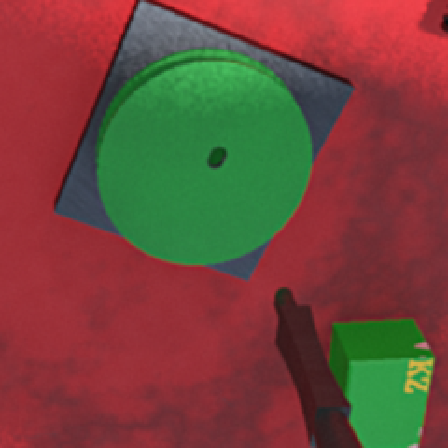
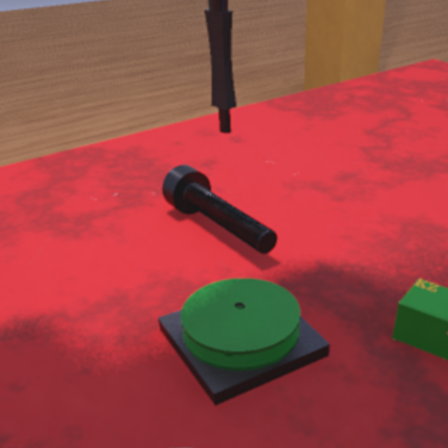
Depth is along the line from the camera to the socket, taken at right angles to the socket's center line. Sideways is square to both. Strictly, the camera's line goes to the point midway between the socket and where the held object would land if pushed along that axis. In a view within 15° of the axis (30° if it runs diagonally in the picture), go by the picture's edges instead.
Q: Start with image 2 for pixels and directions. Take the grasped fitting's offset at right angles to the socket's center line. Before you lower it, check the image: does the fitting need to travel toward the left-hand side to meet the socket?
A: No

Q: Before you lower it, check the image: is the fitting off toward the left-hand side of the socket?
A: Yes

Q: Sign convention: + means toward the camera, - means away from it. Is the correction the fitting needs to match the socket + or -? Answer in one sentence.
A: The correction is +.

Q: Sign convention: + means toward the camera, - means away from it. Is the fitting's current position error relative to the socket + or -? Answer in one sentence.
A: The error is -.

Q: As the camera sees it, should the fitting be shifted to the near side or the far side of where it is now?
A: the near side

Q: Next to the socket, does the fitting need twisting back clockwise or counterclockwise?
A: clockwise

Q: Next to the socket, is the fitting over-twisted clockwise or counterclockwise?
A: counterclockwise

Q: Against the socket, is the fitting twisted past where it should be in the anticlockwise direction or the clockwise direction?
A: anticlockwise
